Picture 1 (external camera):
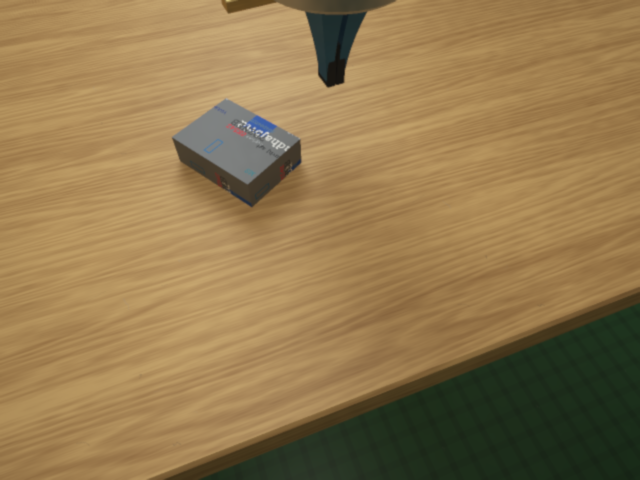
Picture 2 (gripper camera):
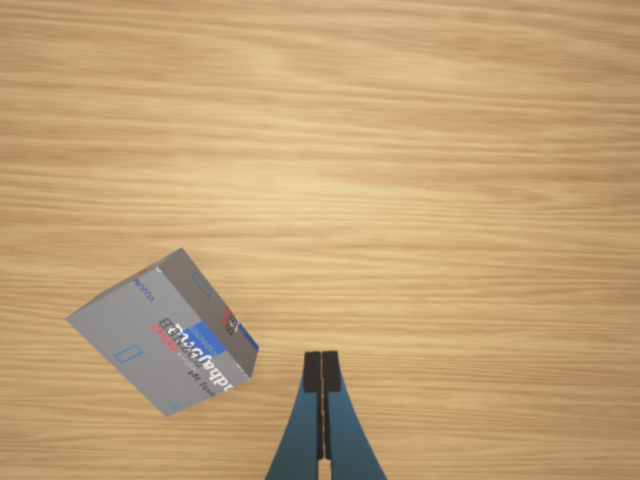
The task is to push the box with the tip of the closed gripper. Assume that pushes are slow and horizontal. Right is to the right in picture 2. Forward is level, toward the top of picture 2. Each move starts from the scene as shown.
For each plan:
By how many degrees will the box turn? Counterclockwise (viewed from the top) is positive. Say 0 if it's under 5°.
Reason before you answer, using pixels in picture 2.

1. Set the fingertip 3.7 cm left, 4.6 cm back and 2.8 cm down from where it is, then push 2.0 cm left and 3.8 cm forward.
Center of mass: [173, 334]
Path: [246, 395] to [194, 334]
Looking along the push, its line passes 0.7 cm right of the center of mass.
Pushing on the right turns it counterclockwise.
Answer: 12

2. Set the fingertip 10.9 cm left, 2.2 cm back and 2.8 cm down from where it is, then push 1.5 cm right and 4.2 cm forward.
Center of mass: [173, 334]
Path: [87, 361] to [94, 281]
Looking along the push, its line passes 3.6 cm left of the center of mass.
Pushing on the left turns it clockwise.
Answer: -23

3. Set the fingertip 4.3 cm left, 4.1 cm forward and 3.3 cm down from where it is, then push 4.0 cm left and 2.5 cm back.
Center of mass: [173, 334]
Path: [217, 228] to [133, 281]
Looking along the push, its line passes 2.9 cm right of the center of mass.
Pushing on the right turns it counterclockwise.
Answer: 40

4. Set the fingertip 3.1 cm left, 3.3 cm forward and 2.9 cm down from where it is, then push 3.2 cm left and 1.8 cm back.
Center of mass: [173, 334]
Path: [244, 248] to [173, 287]
Looking along the push, its line passes 1.9 cm right of the center of mass.
Pushing on the right turns it counterclockwise.
Answer: 20

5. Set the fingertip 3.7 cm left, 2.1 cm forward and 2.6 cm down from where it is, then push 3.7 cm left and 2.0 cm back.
Center of mass: [173, 334]
Path: [231, 278] to [152, 319]
Looking along the push, its line passes 1.1 cm right of the center of mass.
Pushing on the right turns it counterclockwise.
Answer: 32

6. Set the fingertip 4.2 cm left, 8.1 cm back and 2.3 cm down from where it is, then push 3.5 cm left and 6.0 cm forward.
Center of mass: [173, 334]
Path: [240, 454] to [148, 366]
Looking along the push, its line passes 1.7 cm left of the center of mass.
Pushing on the left turns it clockwise.
Answer: -31

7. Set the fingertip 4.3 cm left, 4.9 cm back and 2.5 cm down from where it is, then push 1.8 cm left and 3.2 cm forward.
Center of mass: [173, 334]
Path: [233, 406] to [186, 355]
The line of the push goes through the center of mass.
That leaves almost no lever to turn it.
Answer: 0

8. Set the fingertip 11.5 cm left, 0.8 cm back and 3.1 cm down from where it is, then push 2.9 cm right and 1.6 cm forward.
Center of mass: [173, 334]
Path: [71, 331] to [127, 301]
Looking along the push, its line passes 2.3 cm left of the center of mass.
Pushing on the left turns it clockwise.
Answer: -26
